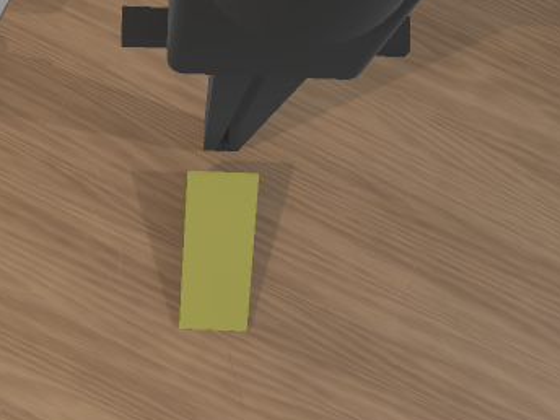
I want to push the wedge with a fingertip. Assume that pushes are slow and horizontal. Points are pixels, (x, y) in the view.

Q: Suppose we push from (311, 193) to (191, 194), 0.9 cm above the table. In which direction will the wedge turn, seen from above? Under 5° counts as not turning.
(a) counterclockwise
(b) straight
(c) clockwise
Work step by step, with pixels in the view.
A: In the view, it goes mostly left.
The center of mass is at (217, 234).
The push's line passes above the center of mass.
Pushing left, above the center of mass, turns it counterclockwise.
Answer: a
